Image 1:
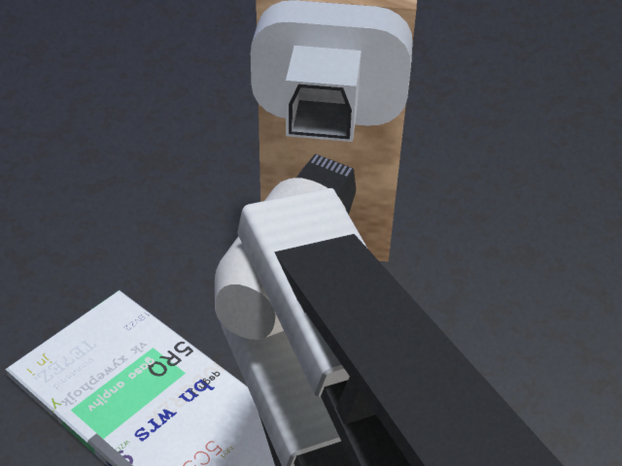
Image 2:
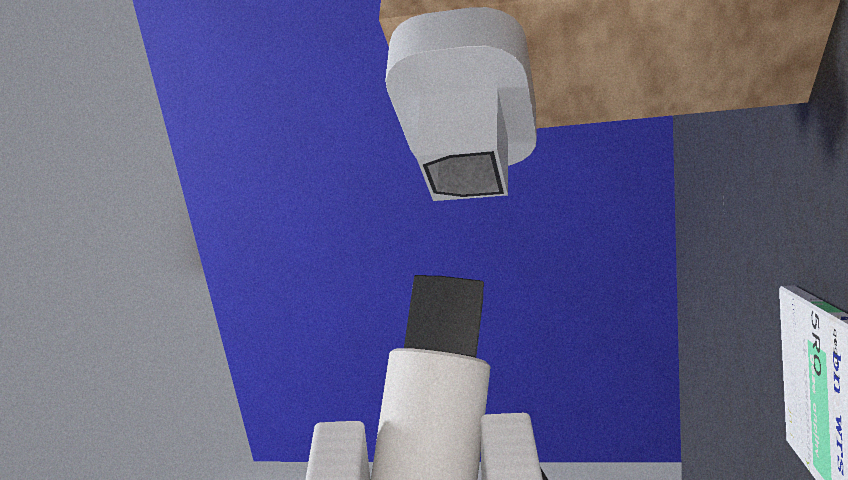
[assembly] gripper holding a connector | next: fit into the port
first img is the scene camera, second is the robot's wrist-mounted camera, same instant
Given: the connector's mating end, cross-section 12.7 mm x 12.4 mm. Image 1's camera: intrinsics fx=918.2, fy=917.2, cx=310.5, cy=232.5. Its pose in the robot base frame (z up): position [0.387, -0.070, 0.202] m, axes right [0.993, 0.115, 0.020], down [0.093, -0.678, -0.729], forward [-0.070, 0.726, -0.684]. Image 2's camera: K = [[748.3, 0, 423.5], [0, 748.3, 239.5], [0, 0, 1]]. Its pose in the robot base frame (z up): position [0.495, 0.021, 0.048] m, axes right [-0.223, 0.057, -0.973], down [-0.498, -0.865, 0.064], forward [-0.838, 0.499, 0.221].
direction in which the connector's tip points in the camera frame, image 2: [0.14, -0.96, 0.26]
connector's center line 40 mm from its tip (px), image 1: (258, 291)
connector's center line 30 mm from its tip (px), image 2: (427, 453)
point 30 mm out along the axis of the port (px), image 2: (458, 309)
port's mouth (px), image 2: (463, 176)
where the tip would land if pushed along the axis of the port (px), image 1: (339, 110)
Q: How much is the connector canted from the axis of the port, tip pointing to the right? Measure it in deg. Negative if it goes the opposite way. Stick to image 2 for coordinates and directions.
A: 5
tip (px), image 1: (328, 183)
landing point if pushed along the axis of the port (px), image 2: (455, 163)
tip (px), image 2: (449, 284)
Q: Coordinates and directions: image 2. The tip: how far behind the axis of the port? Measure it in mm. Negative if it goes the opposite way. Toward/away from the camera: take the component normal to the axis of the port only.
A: -4.5
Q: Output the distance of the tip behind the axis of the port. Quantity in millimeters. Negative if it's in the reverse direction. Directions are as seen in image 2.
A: -4.5
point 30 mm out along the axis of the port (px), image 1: (304, 193)
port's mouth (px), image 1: (319, 111)
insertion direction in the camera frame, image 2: [0.06, -0.86, 0.50]
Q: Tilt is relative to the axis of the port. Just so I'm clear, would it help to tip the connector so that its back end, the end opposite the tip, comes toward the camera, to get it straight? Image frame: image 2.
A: Yes
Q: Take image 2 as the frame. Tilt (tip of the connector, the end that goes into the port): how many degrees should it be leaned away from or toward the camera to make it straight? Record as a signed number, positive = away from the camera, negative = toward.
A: 15°
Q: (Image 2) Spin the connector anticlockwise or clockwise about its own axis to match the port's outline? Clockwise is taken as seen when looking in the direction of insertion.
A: anticlockwise
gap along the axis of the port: 27.1 mm
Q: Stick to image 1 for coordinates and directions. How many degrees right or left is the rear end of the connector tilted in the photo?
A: 14° left.
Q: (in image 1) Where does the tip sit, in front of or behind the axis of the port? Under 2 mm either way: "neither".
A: neither
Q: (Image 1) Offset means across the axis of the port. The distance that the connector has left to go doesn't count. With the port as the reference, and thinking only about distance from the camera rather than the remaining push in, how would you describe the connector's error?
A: Closer to the camera than the target
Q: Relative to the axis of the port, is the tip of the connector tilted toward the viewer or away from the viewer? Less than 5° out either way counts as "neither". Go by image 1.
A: away
